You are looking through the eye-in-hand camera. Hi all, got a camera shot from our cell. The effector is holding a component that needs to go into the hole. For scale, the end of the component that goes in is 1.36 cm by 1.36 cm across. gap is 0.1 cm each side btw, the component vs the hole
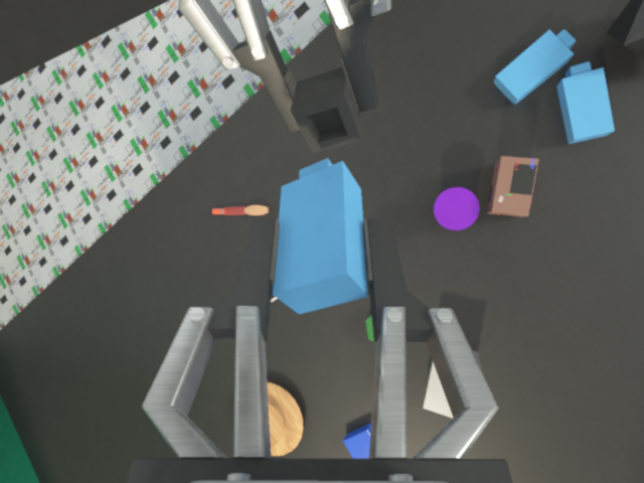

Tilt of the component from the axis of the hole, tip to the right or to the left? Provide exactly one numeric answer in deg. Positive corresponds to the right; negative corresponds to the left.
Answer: -5
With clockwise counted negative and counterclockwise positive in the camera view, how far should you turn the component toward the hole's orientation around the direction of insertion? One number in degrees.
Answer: -7°
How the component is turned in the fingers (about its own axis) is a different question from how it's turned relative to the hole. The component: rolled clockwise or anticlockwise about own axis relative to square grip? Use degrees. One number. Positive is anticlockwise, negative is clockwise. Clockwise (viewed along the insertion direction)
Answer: 29
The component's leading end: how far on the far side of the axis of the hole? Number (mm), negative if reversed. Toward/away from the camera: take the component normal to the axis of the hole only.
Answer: 4.7
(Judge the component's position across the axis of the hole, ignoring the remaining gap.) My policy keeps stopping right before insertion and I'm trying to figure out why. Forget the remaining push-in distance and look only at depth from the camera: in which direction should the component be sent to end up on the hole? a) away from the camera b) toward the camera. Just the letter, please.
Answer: b
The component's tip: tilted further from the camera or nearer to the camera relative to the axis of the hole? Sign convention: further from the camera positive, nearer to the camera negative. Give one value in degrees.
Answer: 1
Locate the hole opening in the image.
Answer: (326, 125)
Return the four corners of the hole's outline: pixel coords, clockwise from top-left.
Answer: (304, 116), (337, 107), (348, 134), (317, 142)
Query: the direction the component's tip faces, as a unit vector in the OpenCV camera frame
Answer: [0.00, -0.79, 0.61]
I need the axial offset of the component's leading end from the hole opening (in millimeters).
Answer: 27.3
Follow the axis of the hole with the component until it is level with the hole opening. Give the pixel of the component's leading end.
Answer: (326, 134)
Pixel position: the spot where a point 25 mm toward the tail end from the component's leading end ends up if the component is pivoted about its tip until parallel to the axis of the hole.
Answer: (315, 218)
